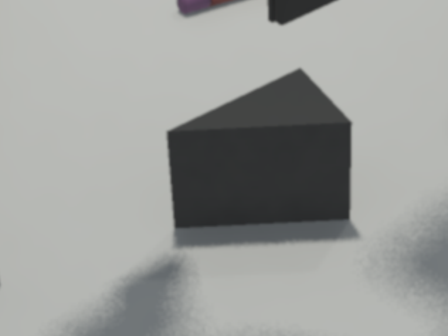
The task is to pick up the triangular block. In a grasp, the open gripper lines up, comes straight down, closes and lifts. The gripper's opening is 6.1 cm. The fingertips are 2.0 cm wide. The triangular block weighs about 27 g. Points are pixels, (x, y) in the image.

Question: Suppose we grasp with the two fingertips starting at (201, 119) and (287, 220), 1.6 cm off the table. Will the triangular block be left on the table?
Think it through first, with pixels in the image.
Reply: Way in: clear.
The fingers overlap it by 1.8 cm from their tips.
Width at the pads: 2.2 cm
Once gripped, the pads press on it about 20° from head-on.
Weight: about 27 g
Center of mass: (274, 155), 1.0 cm horizontally from the middle of where it's gripped
The pads can hold that.
Answer: No.
